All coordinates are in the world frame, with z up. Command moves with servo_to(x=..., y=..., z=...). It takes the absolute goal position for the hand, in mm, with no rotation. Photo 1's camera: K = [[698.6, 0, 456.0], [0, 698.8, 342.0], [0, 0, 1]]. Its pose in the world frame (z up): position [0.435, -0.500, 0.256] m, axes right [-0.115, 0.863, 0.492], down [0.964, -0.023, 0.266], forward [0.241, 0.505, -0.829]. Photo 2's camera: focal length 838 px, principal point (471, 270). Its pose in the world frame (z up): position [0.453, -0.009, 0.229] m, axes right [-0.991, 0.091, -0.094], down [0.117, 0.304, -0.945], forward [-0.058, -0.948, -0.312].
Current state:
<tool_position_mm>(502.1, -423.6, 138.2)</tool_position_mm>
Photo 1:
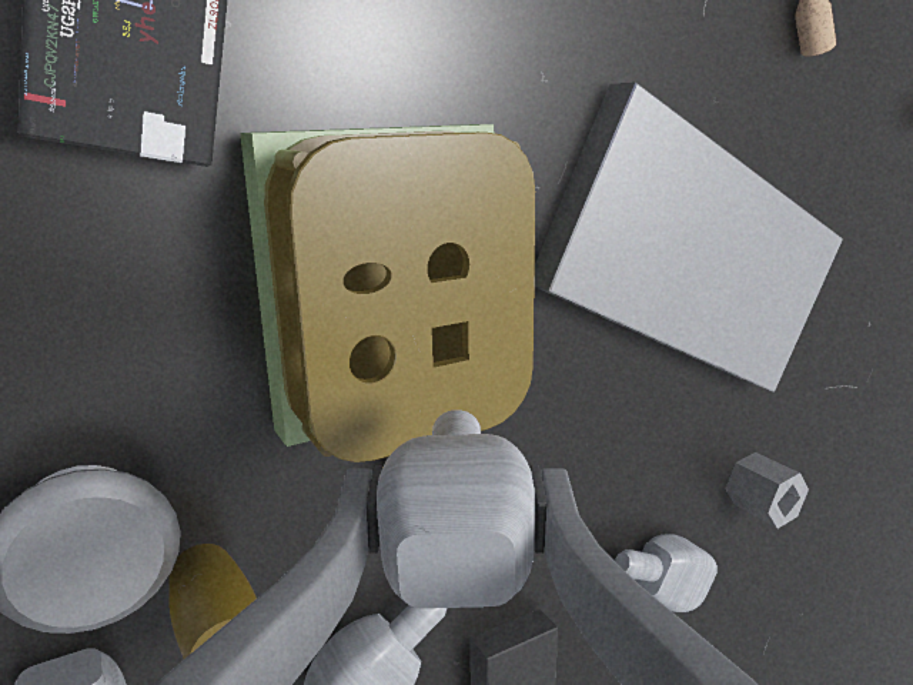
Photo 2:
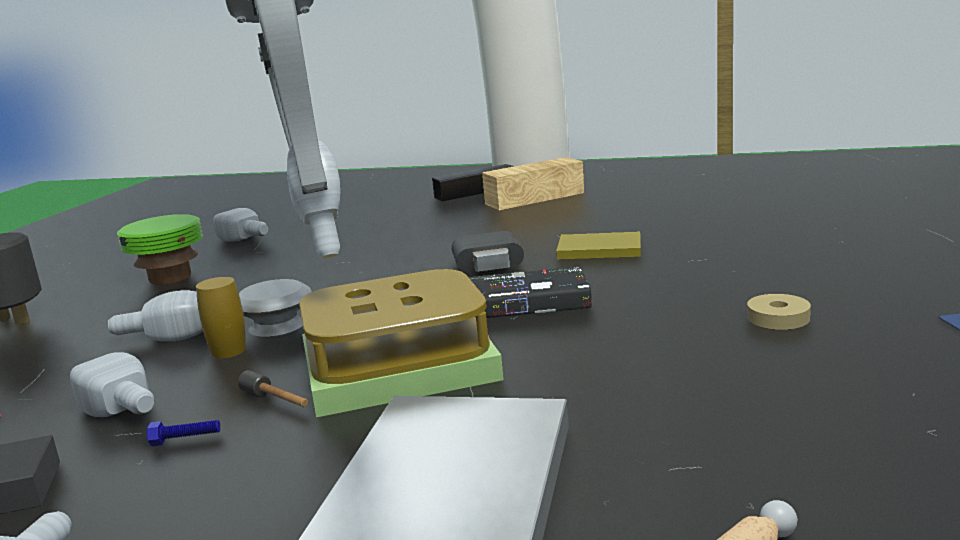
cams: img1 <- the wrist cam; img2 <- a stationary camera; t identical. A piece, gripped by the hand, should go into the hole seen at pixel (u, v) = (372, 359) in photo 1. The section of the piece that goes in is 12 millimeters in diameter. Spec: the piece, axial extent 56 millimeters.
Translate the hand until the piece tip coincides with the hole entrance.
servo_to(x=492.1, y=-436.7, z=112.5)
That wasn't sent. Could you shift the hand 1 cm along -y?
servo_to(x=502.1, y=-433.6, z=138.2)
